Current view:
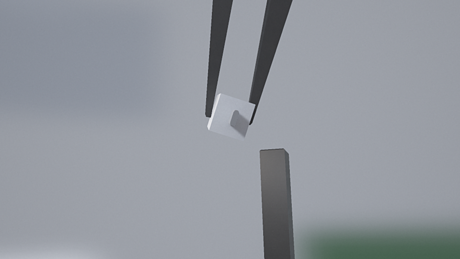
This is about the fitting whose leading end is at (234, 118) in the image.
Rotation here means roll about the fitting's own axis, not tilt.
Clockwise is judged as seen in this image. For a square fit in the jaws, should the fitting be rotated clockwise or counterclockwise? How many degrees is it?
counterclockwise, 7°

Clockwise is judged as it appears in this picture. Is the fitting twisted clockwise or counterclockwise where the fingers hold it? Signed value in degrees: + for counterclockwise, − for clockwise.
-7

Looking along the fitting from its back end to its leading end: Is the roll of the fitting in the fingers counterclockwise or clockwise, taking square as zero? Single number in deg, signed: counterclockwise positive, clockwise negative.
+7
